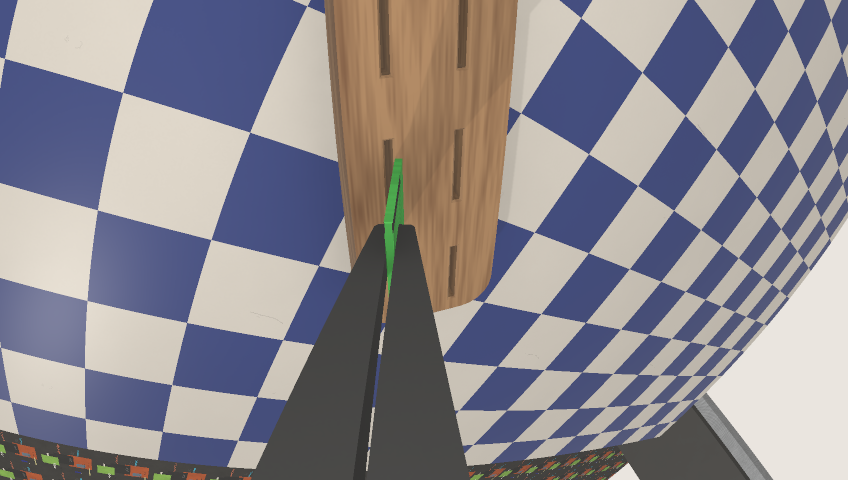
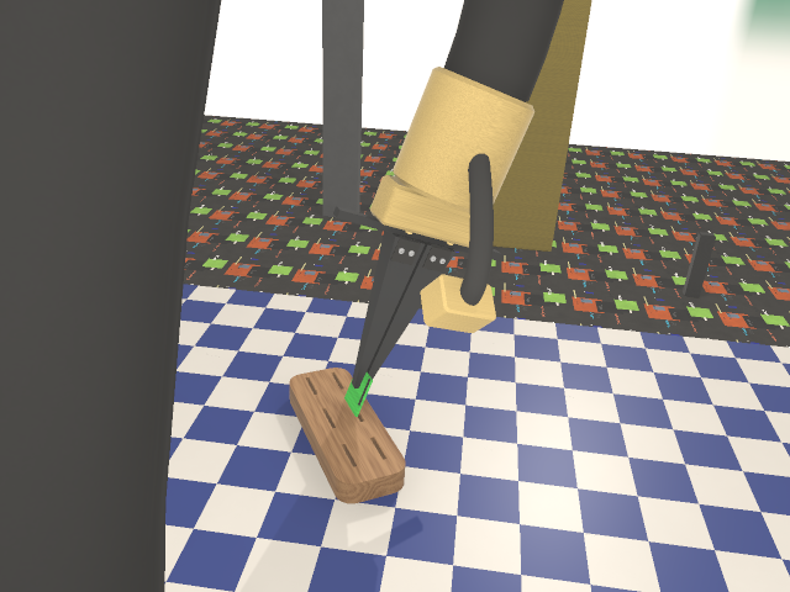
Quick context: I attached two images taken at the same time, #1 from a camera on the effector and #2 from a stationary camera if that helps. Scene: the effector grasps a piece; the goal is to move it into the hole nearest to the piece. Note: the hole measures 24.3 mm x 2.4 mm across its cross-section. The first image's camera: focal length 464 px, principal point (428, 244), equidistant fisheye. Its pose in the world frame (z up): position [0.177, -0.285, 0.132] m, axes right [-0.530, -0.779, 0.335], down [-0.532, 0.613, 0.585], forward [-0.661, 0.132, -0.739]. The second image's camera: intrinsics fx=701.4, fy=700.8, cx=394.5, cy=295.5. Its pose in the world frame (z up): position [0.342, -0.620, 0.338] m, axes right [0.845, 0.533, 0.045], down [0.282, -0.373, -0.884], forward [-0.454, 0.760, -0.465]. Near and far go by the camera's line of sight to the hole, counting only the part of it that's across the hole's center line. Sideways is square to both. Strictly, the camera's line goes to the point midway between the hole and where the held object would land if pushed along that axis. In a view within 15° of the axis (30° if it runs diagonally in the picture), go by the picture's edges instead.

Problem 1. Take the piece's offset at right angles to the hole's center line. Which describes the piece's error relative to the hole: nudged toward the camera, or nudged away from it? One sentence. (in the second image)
It's nudged away from the camera.
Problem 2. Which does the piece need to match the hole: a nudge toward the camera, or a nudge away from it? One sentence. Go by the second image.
It needs a nudge toward the camera.
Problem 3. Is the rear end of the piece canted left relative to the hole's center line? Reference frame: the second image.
No
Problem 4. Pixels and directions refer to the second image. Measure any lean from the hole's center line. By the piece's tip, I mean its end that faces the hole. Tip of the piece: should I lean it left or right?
Right.
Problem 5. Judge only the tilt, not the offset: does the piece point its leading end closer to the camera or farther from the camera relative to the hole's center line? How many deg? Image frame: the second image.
Closer, 7°
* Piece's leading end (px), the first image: (399, 193)
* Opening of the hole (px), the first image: (390, 178)
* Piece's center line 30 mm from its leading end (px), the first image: (391, 257)
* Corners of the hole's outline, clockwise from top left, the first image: (384, 141), (393, 140), (395, 211), (388, 213)
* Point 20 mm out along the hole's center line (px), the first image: (411, 214)
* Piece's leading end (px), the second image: (350, 407)
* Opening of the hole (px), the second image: (356, 411)
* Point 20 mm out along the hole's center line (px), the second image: (357, 389)
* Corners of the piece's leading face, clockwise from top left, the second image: (344, 398), (346, 398), (357, 416), (355, 416)
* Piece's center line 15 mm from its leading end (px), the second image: (357, 390)
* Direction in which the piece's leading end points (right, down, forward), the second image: [-0.37, 0.88, 0.31]
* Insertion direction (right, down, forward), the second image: [-0.04, 0.88, 0.47]
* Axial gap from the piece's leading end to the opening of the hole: 0.5 mm
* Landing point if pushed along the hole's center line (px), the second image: (350, 407)
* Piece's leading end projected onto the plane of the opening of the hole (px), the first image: (399, 192)
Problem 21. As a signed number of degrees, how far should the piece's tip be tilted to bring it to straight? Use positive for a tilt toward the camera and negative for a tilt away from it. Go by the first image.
+9°
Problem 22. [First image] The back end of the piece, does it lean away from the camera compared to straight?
No
